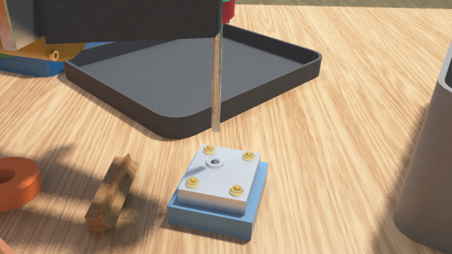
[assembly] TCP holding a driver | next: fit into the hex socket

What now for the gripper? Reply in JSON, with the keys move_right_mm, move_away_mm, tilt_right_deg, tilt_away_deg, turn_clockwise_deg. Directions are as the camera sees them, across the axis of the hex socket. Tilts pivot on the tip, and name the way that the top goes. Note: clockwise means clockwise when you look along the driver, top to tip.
{"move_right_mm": 0.1, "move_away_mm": -0.1, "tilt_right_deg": 0, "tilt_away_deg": 0, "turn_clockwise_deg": 0}
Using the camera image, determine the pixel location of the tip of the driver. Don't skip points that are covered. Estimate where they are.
(215, 130)
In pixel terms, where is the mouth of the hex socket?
(214, 161)
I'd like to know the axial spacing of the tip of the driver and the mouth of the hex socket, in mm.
18 mm
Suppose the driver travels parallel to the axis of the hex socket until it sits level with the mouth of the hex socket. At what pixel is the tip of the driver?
(214, 161)
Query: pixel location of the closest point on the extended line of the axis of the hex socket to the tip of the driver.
(215, 130)
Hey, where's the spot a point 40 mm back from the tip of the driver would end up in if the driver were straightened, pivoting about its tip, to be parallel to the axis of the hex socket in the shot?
(217, 50)
